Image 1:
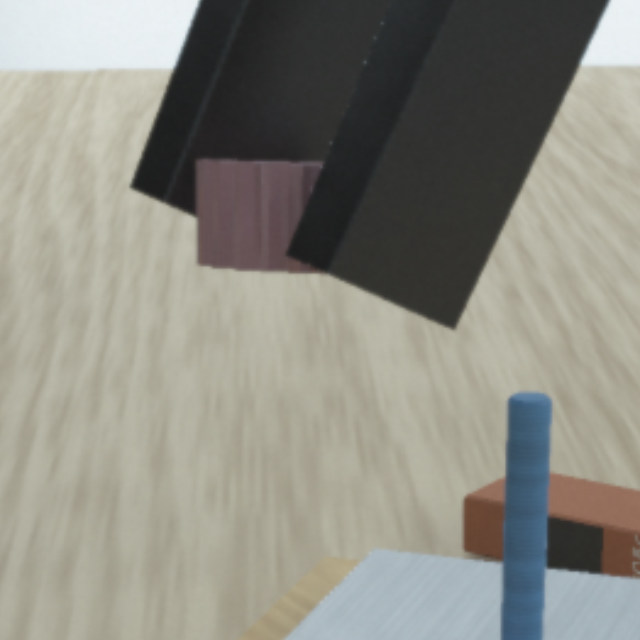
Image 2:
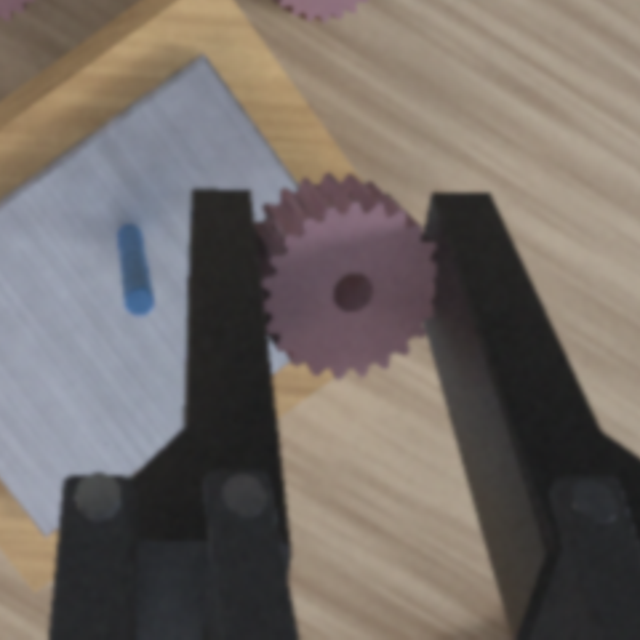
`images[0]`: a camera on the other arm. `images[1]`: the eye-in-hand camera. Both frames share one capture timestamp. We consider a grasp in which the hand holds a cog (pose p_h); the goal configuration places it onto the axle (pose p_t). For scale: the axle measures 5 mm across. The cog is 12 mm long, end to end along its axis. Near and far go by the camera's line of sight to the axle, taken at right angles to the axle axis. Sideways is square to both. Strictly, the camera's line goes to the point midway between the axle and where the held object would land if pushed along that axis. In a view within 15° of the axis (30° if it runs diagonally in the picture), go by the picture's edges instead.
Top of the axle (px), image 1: (530, 396)
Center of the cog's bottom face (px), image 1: (311, 267)
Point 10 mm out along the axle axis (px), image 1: (533, 307)
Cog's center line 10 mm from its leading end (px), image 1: (313, 178)
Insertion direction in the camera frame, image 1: [0.00, 0.91, 0.42]
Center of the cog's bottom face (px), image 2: (325, 256)
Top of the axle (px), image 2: (139, 302)
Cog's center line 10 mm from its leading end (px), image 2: (349, 287)
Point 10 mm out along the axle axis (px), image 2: (143, 326)
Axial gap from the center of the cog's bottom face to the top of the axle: 11.0 mm
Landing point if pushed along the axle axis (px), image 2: (310, 234)
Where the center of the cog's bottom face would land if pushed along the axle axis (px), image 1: (312, 359)
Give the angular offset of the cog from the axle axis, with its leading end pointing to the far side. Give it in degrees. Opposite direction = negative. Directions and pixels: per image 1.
-9
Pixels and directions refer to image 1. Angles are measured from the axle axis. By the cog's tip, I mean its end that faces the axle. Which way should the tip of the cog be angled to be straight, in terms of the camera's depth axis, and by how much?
Away from the camera, 9°
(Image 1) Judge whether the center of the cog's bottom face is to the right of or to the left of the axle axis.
Left
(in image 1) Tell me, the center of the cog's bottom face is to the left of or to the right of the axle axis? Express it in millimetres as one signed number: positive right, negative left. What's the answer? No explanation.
-25.0
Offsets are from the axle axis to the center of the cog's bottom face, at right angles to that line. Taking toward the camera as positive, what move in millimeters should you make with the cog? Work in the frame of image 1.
15.6 mm
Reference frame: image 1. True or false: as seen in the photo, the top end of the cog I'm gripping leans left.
False
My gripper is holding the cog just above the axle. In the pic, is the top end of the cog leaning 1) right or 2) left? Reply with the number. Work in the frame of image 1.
1
